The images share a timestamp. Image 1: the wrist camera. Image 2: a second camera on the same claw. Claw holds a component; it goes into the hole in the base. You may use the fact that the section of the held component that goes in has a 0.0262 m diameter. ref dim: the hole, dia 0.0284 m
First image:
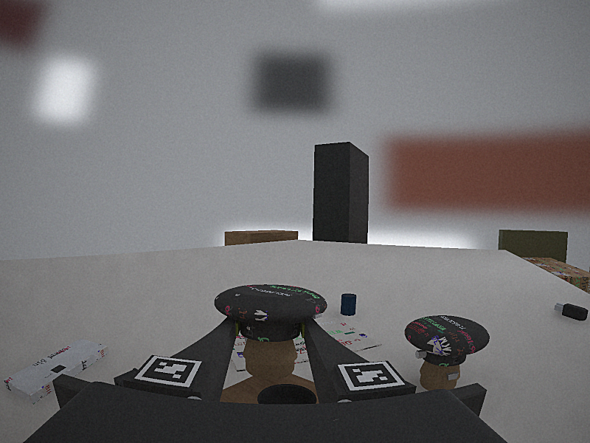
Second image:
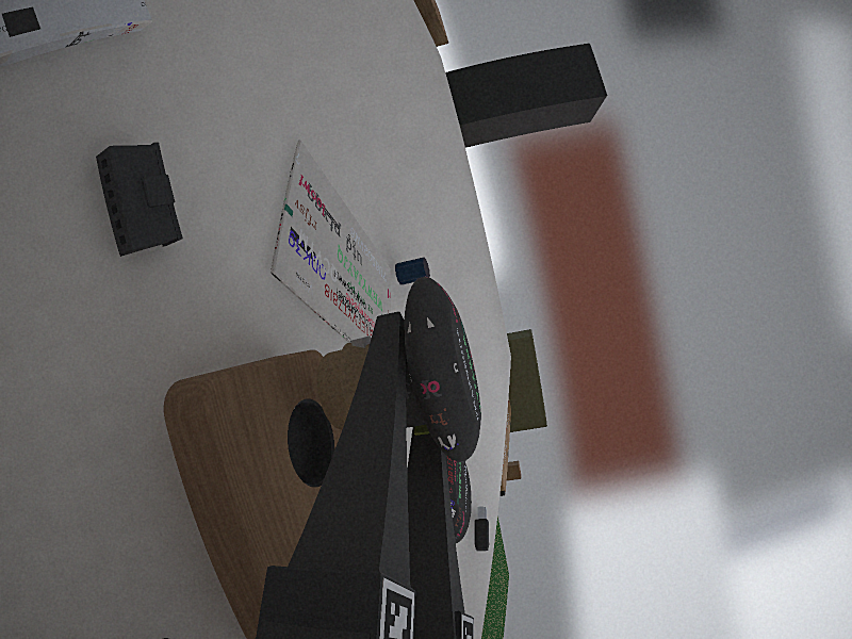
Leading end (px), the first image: (269, 369)
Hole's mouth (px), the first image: (287, 398)
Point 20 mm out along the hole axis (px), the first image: (287, 365)
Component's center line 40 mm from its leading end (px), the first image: (270, 298)
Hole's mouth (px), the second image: (313, 442)
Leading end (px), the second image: (335, 392)
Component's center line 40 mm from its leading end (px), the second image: (453, 367)
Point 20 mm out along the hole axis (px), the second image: (366, 438)
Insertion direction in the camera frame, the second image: [-0.95, 0.18, 0.24]
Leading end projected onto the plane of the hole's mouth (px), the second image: (308, 395)
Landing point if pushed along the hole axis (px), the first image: (269, 385)

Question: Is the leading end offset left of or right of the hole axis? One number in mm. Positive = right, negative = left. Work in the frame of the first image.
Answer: -9.1

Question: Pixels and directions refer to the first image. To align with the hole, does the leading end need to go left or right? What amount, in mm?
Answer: Right, 9.1 mm

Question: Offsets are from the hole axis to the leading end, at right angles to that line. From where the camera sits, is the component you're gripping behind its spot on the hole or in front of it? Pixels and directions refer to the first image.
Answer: Behind

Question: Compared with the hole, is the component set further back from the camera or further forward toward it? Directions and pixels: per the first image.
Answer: Further back

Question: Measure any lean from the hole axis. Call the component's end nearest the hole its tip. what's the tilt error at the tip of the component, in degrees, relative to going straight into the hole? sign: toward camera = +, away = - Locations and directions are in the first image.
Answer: +4°

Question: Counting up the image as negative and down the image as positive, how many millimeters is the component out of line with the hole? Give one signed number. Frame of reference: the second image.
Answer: -16.2 mm

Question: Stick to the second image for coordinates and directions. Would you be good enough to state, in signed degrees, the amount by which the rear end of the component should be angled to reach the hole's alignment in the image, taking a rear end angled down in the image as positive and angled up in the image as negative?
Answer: +3°

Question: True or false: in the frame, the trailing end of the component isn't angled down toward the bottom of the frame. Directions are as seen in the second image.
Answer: True
